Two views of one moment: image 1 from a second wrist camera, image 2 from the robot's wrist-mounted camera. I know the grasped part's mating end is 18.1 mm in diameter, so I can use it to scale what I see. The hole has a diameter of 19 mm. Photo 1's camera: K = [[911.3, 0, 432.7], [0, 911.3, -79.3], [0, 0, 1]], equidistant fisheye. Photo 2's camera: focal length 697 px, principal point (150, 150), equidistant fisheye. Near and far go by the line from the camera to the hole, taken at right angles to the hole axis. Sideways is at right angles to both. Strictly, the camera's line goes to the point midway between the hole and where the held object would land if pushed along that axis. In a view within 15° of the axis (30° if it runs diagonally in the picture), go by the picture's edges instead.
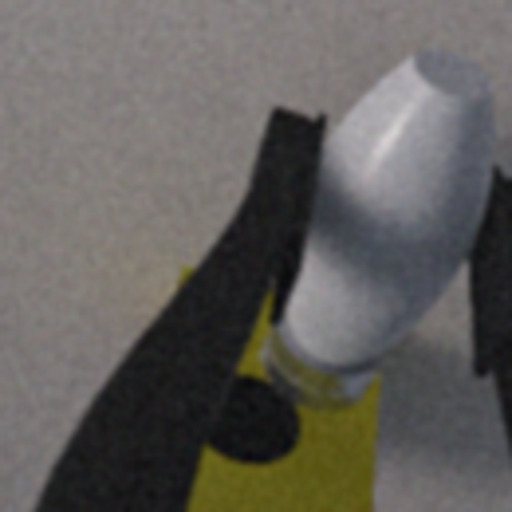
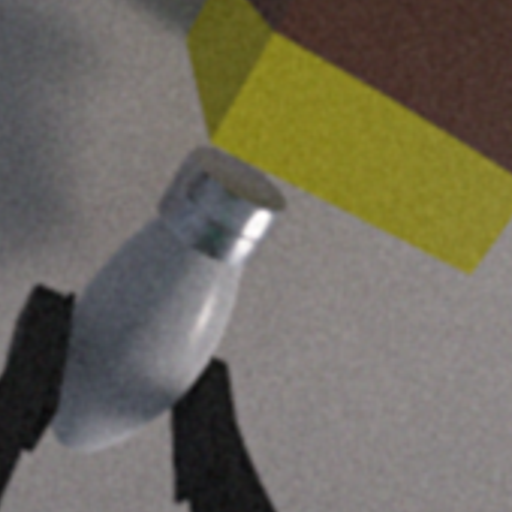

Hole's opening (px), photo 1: (246, 417)
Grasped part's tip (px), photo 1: (315, 369)
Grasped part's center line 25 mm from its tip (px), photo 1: (363, 268)
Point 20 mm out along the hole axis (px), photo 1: (276, 346)
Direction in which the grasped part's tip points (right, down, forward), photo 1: [-0.35, 0.87, 0.34]
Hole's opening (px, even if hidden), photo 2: (328, 156)
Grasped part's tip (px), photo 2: (240, 176)
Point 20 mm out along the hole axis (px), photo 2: (259, 262)
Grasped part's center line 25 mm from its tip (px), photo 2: (163, 297)
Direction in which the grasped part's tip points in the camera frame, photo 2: [0.47, -0.82, -0.32]
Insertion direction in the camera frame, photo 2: [0.47, -0.82, -0.32]
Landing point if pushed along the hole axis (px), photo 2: (275, 119)
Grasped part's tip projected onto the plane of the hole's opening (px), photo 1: (298, 405)

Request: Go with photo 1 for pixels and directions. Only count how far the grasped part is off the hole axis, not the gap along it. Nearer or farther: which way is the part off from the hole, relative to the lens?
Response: Farther

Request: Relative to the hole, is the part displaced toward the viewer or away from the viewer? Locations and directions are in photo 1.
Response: Away from the viewer

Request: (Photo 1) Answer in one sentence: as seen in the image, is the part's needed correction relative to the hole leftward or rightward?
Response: Its needed correction is leftward.

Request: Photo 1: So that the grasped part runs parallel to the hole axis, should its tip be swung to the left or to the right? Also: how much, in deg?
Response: 0°

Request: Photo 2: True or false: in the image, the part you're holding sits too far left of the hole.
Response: True
